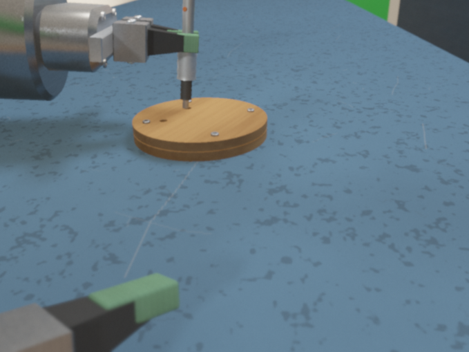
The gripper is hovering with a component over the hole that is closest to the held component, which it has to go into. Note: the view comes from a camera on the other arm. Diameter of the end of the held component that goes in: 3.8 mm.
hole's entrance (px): (187, 108)
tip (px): (185, 107)
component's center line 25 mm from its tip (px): (186, 66)
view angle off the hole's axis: 72°
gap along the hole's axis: 1.5 mm
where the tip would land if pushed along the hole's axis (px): (185, 110)

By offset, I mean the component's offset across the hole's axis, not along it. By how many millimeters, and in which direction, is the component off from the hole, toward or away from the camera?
3.9 mm toward the camera

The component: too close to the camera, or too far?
Too close

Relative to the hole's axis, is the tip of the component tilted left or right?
left

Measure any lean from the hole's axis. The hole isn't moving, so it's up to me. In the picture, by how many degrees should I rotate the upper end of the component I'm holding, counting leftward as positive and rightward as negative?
5°
